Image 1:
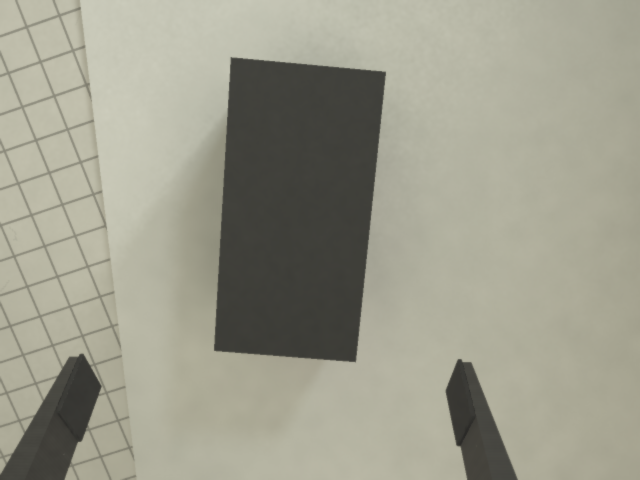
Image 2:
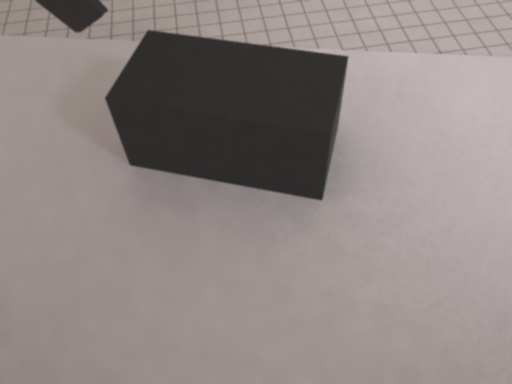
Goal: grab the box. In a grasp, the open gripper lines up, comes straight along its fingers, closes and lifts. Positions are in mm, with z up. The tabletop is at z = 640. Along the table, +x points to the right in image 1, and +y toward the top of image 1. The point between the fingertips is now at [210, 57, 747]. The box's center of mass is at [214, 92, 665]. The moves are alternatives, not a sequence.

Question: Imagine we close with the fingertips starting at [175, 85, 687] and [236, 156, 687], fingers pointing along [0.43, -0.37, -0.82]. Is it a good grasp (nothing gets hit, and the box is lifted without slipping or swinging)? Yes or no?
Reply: No

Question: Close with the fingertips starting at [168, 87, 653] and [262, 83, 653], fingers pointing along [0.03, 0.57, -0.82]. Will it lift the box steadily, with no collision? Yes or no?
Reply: Yes

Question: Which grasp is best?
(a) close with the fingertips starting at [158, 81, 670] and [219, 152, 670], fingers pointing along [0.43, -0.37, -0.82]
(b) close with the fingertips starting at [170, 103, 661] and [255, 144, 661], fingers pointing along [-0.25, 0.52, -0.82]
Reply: (b)

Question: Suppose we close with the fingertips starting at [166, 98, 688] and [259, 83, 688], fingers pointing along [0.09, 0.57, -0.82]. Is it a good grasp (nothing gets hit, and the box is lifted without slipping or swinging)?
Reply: Yes.

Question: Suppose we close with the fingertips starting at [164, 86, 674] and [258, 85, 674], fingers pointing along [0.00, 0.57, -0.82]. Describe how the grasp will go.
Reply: It's held firmly, and lifts cleanly.

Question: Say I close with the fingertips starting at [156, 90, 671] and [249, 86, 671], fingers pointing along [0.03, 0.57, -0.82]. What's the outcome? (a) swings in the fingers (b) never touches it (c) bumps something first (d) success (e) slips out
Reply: d
